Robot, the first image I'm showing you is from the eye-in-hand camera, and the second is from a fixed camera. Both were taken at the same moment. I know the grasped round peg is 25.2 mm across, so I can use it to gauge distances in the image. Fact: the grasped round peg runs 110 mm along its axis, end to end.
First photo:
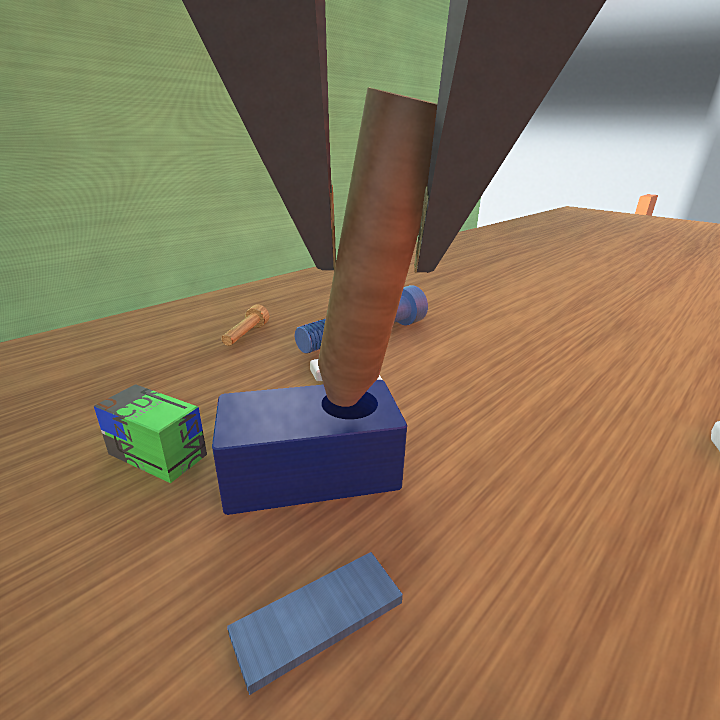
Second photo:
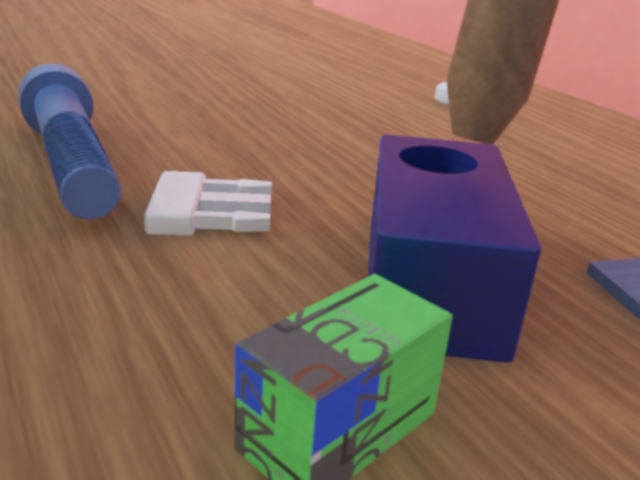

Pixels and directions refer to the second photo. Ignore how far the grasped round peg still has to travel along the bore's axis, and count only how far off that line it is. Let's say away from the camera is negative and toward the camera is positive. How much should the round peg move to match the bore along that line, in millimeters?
-3.7 mm
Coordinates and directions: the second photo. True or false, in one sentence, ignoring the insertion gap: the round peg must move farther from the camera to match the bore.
True, it must move farther from the camera.
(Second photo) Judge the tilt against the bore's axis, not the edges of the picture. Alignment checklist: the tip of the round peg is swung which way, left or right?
left
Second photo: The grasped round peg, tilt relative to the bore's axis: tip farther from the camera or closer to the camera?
Closer
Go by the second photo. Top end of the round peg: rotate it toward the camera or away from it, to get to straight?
Toward
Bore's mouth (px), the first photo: (349, 403)
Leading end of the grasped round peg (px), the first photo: (342, 396)
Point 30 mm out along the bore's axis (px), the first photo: (350, 342)
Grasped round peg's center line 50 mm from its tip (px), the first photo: (367, 287)
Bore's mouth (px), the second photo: (438, 159)
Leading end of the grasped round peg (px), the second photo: (473, 137)
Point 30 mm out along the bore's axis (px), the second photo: (452, 65)
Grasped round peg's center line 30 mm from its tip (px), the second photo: (501, 38)
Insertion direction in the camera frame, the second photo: [-0.07, 0.88, 0.46]
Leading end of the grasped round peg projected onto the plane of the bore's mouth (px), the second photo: (467, 167)
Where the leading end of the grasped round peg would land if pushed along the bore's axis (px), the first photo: (342, 415)
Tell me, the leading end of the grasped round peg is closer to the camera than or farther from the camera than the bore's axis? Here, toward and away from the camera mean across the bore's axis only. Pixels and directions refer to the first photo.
Closer
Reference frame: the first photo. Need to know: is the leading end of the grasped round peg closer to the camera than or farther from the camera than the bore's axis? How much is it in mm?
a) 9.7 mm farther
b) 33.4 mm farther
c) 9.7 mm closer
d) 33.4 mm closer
c
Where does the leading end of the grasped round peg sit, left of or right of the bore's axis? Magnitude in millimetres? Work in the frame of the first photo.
Left, 3.2 mm
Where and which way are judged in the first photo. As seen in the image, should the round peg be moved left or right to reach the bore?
Right
